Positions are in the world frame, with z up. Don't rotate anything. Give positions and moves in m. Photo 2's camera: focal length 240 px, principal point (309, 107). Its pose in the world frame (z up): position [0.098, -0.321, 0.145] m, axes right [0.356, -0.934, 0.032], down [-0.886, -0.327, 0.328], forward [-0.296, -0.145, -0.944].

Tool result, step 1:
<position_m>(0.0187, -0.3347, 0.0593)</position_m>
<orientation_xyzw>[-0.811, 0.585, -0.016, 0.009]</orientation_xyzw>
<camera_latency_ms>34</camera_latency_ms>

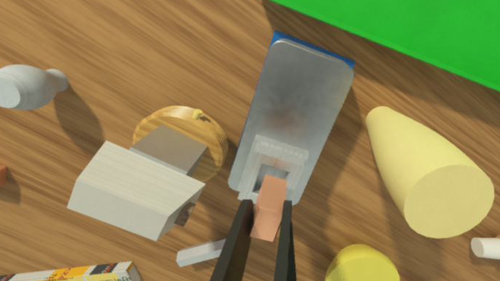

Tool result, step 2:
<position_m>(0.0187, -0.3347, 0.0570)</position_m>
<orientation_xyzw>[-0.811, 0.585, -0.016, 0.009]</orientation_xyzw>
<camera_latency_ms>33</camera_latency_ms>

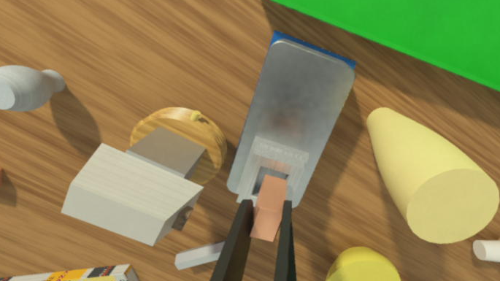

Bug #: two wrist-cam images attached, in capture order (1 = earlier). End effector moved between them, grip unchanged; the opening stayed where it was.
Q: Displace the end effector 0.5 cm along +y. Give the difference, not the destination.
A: (0.0000, 0.0050, 0.0000)

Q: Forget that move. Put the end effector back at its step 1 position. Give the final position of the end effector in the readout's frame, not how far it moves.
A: (0.0187, -0.3347, 0.0593)

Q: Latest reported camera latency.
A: 33 ms
